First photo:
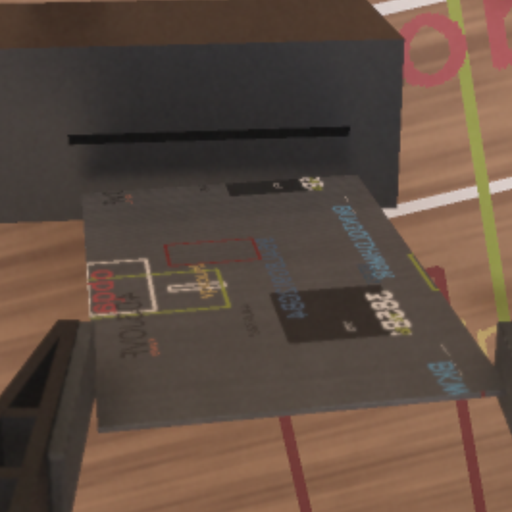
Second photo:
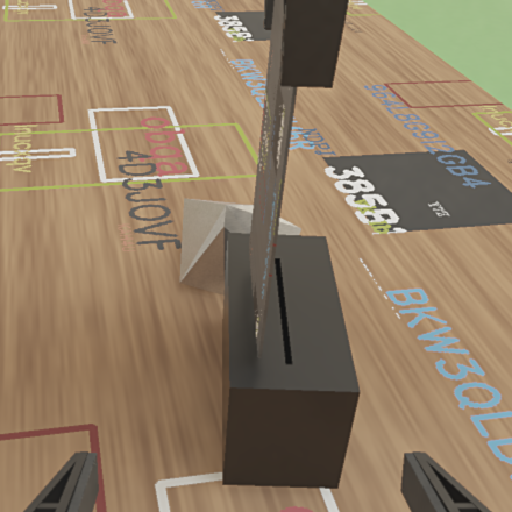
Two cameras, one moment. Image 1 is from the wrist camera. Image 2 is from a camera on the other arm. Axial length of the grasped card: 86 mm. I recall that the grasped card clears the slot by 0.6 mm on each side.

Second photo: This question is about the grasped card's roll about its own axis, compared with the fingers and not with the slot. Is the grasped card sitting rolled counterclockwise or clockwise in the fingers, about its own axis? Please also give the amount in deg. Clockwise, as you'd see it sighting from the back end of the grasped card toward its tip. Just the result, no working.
counterclockwise, 1°
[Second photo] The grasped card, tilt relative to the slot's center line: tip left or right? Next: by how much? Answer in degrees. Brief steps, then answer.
Tip at (254, 298)
50 mm back along its center line: (272, 146)
If it were straight, that would be at (268, 142)
The difference has a component of 3.8 px right
At about 3.85 px/mm, that's 3.8 / 3.85 = 1.0 mm
Its back end leans asin(1.0 / 50) = 1° that way, so its tip points left
=> left, 1°
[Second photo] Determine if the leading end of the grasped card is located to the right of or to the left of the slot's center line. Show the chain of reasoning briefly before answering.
Tip at (254, 298), slot at (282, 306)
Gap along the axis ≈ 3.8 mm
Pushed straight in, it lands at (253, 308)
Its miss has a component of 28.8 px left
Scale that way ≈ 3.25 px/mm
Offset = 28.8 / 3.25 = 8.9 mm
=> left
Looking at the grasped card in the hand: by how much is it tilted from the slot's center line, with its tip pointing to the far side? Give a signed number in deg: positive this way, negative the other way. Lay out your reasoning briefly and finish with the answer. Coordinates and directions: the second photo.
Tip at (254, 298)
50 mm back along its center line: (272, 146)
If it were straight, that would be at (268, 142)
The difference has a component of 2.9 px to the near side
At about 1.59 px/mm, that's 2.9 / 1.59 = 1.8 mm
Its back end leans asin(1.8 / 50) = 2° that way, so its tip points to the far side
=> 2
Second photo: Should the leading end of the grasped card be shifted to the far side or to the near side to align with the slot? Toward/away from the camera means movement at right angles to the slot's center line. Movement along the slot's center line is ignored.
far side
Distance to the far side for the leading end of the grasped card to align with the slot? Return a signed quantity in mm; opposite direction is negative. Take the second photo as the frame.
2.8
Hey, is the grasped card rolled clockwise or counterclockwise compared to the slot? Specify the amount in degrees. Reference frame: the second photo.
counterclockwise, 1°
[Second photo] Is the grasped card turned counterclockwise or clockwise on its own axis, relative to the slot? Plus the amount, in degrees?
counterclockwise, 1°
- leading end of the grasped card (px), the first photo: (221, 185)
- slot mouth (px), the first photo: (210, 135)
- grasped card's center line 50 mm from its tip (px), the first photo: (262, 294)
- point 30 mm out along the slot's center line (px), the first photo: (224, 190)
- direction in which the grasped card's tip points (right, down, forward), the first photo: [-0.14, -0.28, 0.95]
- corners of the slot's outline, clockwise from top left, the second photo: (274, 258), (280, 258), (292, 364), (285, 363)
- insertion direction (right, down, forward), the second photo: [-0.04, 0.78, 0.62]
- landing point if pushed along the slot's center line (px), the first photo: (219, 179)
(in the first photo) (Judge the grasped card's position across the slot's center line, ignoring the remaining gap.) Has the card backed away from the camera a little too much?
Yes
